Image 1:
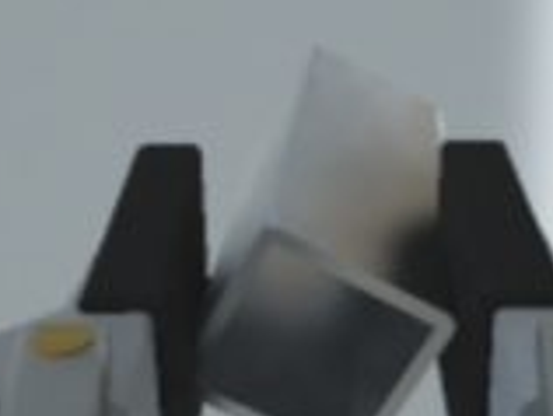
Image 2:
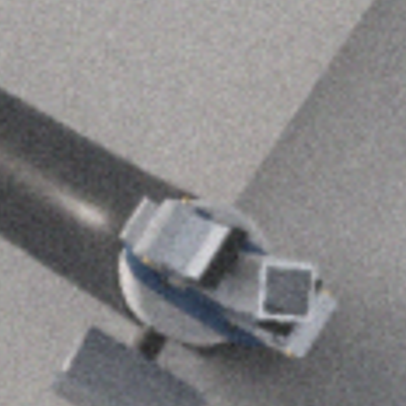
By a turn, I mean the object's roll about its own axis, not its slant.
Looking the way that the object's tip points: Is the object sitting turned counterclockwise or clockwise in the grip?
Clockwise

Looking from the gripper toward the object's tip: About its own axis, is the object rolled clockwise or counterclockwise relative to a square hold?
Clockwise

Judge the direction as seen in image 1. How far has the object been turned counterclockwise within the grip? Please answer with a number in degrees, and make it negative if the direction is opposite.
-29

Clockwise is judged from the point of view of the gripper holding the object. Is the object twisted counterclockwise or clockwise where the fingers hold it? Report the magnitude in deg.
Clockwise, 29°
